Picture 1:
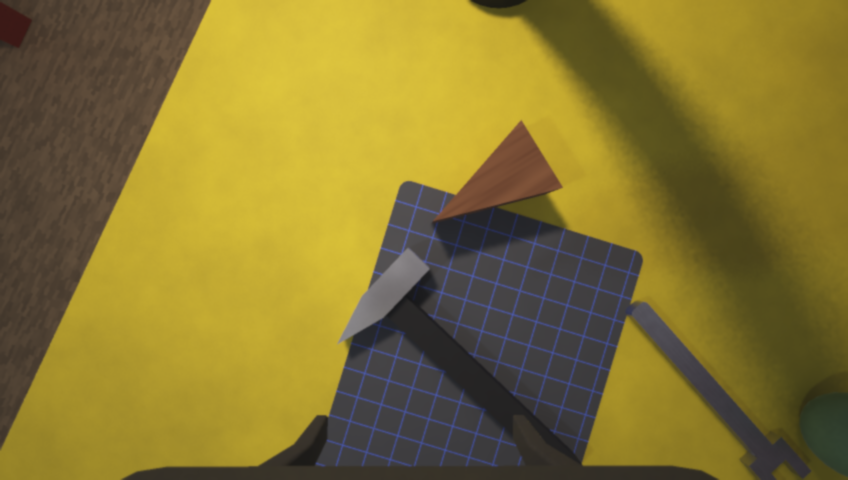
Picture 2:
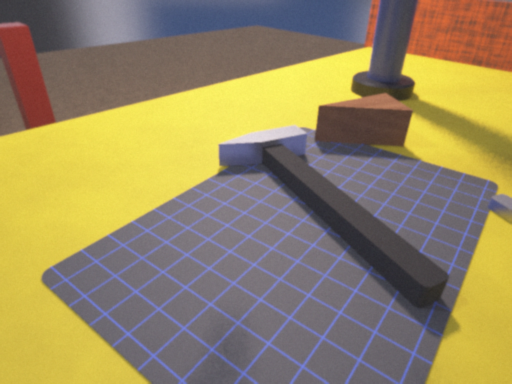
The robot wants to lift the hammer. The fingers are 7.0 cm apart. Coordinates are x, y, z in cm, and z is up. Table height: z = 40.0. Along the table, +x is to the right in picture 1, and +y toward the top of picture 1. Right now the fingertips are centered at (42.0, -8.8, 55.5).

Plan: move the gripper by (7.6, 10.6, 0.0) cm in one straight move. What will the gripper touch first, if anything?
Nothing
